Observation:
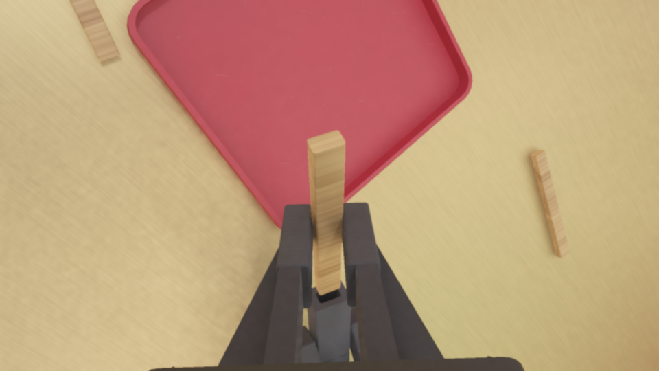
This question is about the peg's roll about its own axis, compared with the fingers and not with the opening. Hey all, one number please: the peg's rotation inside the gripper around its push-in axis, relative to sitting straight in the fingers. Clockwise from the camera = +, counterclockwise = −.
-21°
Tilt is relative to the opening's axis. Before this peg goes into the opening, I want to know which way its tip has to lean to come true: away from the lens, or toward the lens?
Toward the lens
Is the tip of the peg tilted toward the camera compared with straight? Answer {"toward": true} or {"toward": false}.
{"toward": false}
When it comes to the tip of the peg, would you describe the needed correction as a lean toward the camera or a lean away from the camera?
Toward
